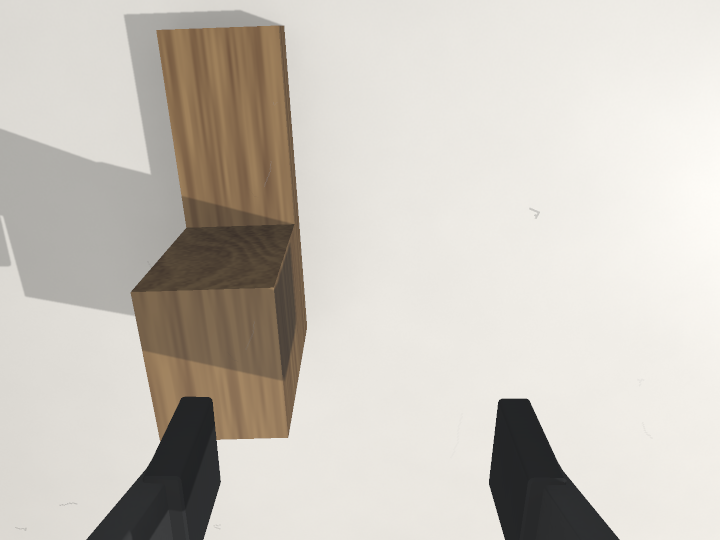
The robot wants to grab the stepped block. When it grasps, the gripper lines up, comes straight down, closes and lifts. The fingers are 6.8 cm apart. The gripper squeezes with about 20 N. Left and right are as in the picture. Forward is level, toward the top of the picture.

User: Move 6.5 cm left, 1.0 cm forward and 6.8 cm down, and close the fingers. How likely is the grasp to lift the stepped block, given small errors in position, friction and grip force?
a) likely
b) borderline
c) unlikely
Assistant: c

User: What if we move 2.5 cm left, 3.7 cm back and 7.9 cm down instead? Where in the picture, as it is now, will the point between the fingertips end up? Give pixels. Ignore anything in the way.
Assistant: (292, 387)

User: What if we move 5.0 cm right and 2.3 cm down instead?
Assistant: (532, 389)
